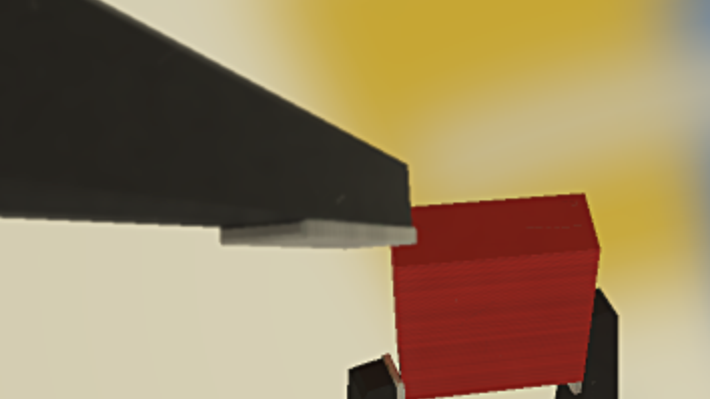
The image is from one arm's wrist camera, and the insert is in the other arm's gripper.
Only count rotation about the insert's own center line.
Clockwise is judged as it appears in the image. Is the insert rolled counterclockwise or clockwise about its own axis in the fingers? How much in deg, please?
clockwise, 15°
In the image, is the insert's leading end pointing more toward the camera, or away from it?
toward
